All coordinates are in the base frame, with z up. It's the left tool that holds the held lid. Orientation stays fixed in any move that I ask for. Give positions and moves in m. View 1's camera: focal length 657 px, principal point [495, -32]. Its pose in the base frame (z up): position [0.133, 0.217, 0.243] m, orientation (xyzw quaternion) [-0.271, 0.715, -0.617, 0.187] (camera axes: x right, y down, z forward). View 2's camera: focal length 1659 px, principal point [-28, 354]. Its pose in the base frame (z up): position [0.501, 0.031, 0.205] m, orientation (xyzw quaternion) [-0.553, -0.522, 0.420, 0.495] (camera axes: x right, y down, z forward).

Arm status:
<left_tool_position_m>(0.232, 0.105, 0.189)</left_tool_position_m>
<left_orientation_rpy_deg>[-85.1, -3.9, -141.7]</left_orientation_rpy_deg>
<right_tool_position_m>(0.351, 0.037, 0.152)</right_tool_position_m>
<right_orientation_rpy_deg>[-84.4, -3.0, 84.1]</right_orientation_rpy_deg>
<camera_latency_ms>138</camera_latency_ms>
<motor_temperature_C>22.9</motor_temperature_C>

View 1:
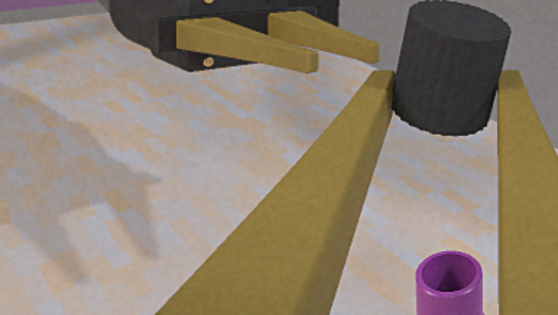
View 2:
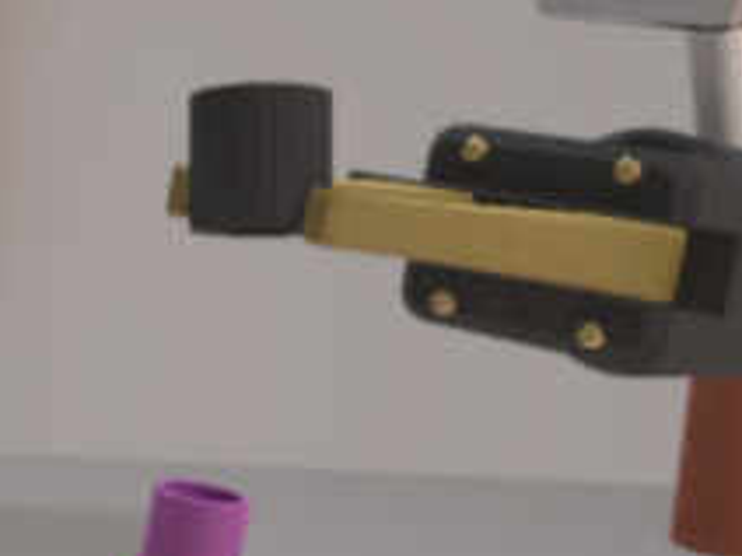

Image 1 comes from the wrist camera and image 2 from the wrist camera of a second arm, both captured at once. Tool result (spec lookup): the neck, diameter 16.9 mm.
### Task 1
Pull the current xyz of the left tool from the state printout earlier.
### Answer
(0.232, 0.105, 0.189)
